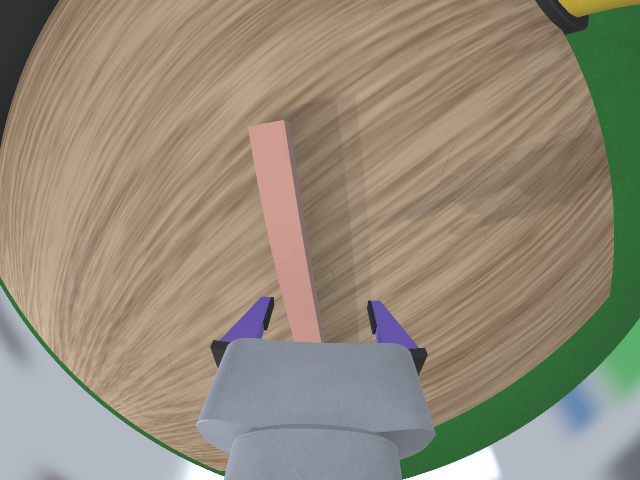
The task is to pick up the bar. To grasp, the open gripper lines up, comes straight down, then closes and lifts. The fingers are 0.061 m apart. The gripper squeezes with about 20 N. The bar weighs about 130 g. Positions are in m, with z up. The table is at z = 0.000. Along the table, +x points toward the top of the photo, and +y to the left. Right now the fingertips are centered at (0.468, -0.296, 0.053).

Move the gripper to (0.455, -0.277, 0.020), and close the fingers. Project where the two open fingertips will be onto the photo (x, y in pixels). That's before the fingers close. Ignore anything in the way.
(260, 288) and (336, 292)

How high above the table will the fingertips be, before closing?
0.020 m

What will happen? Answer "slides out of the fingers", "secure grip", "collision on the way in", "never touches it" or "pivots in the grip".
secure grip
